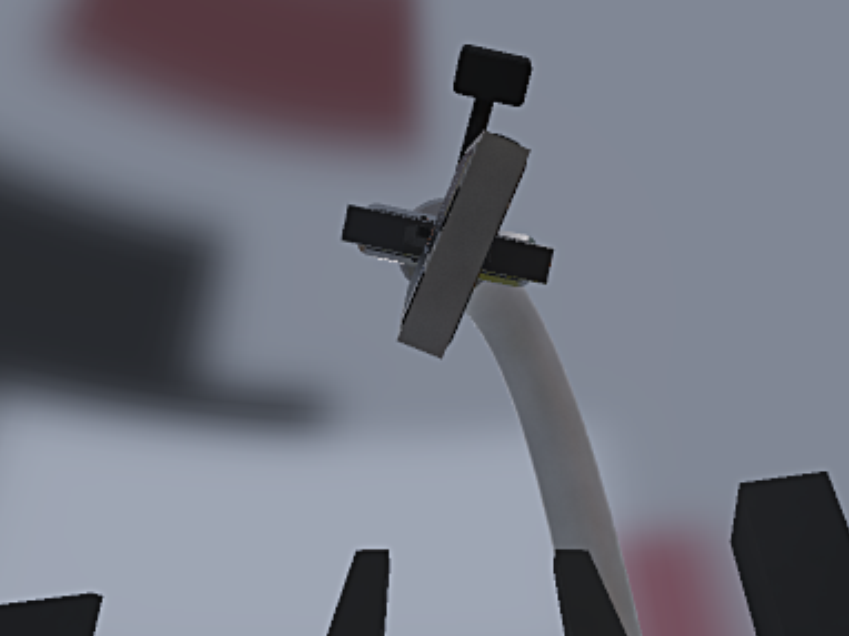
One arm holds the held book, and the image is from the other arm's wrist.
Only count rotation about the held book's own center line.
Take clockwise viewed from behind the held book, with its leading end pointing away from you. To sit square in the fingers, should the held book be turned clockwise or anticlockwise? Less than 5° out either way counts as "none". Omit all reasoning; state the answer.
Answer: clockwise
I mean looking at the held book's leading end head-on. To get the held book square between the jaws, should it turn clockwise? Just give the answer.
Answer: no
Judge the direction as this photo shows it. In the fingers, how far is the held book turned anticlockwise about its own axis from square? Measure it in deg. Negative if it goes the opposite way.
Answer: -10.6
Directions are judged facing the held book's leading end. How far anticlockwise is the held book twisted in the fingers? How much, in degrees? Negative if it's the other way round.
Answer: -10.6
